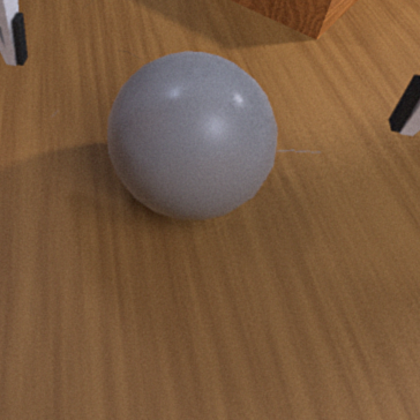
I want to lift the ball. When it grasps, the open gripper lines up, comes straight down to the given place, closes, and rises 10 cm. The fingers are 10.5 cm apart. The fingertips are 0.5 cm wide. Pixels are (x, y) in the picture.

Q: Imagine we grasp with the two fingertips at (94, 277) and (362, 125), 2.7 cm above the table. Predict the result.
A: A finger catches its edge, and pushes it aside.
